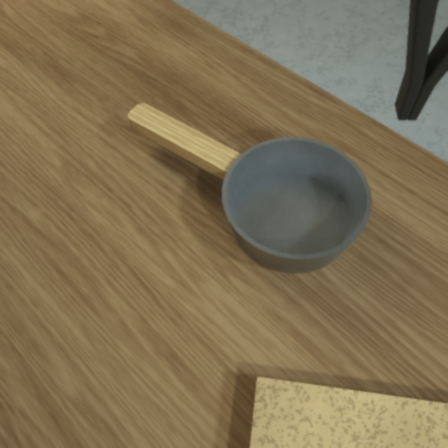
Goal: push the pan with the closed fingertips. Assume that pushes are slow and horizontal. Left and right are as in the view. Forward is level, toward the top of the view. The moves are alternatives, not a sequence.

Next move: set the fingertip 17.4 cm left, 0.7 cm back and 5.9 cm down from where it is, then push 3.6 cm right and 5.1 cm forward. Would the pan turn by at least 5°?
Yes

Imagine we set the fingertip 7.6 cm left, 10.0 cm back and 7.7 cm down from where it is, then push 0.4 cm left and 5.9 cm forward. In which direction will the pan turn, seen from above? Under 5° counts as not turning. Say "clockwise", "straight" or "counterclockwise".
straight

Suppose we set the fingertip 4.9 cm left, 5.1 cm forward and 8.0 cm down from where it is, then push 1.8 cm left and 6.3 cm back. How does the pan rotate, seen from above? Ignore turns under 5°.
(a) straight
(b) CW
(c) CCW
b
